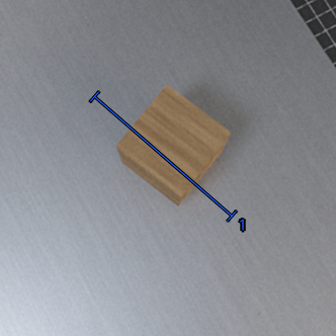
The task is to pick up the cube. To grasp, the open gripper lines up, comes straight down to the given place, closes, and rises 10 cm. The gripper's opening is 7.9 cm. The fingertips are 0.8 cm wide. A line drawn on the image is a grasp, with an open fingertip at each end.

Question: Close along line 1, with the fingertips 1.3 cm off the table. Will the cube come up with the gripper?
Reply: Yes
